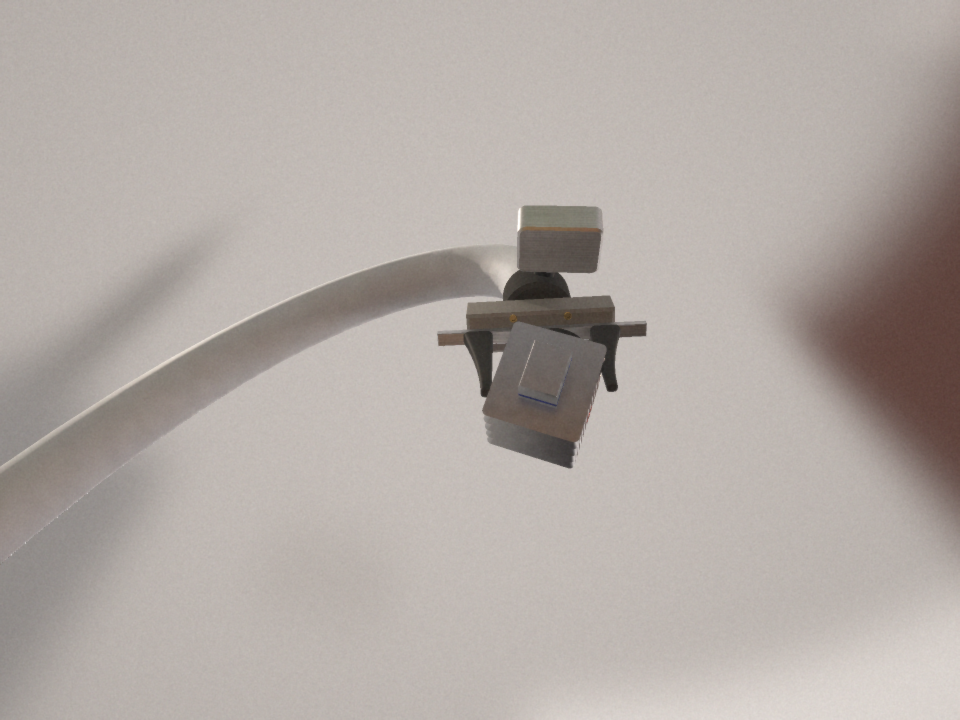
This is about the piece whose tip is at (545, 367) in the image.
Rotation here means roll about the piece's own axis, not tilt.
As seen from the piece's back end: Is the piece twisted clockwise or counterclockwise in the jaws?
Counterclockwise
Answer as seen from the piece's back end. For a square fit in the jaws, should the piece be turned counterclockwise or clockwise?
Clockwise
